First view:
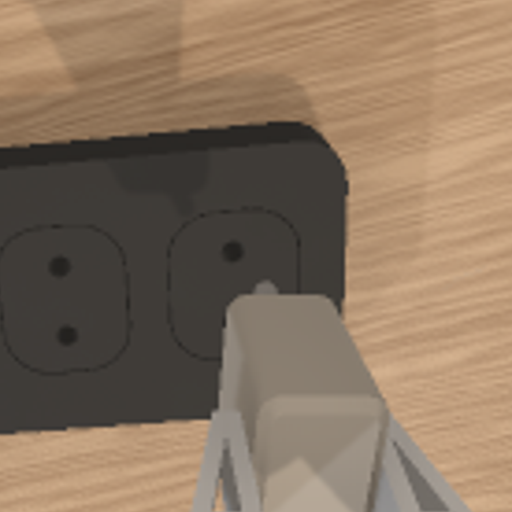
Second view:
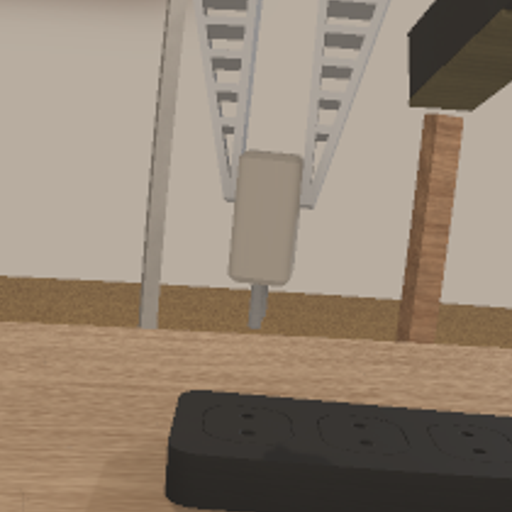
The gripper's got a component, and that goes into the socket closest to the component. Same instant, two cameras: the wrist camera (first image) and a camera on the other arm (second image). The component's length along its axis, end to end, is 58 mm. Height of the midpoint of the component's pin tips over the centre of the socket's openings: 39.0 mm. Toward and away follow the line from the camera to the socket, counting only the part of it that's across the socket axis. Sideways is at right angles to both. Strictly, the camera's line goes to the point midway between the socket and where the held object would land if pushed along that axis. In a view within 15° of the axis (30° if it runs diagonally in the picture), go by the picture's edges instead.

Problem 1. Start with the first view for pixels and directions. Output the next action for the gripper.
Roll the component 6° counterclockwise, as seen from its back end. Shift the component 2.3 mm left and 6.2 mm away from the camera. Then slide it straight in.
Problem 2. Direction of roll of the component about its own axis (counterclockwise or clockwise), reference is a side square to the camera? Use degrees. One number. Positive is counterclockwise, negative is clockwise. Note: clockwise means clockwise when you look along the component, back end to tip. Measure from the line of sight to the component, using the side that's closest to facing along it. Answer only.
-22
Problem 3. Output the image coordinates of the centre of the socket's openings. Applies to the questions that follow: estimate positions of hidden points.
[234, 287]
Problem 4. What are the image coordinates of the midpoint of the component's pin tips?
[260, 332]
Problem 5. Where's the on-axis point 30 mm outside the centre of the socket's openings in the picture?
[251, 341]
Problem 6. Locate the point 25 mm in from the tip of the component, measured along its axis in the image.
[280, 390]
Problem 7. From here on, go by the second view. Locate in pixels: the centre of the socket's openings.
[247, 423]
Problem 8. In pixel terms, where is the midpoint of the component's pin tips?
[256, 322]
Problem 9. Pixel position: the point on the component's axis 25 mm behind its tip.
[264, 249]
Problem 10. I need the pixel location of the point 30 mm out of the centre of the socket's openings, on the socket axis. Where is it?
[255, 343]
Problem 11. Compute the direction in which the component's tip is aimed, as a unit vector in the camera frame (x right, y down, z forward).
[-0.11, 0.96, 0.25]
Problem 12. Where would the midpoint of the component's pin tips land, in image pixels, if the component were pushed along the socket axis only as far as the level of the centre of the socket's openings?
[246, 429]
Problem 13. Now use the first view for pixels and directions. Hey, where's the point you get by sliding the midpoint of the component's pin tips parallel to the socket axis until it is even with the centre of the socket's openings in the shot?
[235, 262]
